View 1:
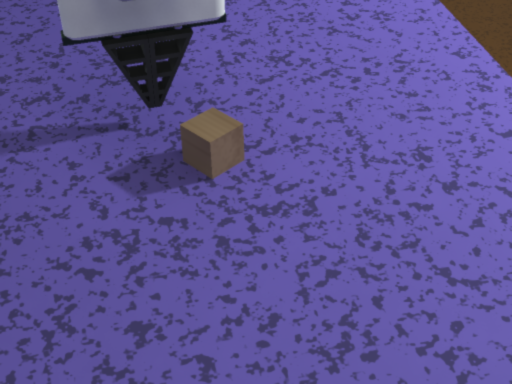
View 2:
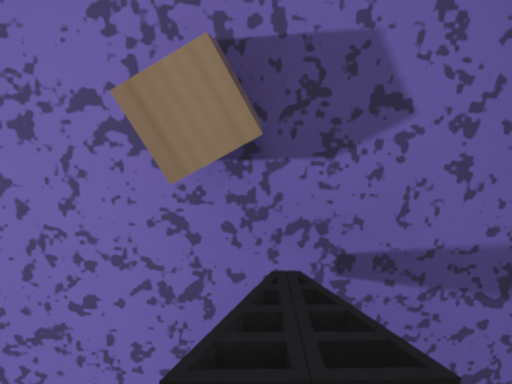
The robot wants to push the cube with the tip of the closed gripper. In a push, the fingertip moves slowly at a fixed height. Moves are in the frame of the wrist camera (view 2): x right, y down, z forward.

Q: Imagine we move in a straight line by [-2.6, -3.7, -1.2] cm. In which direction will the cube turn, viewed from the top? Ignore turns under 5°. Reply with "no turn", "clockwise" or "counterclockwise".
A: clockwise

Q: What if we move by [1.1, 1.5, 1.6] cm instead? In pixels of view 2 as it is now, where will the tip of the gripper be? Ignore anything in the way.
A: [315, 315]
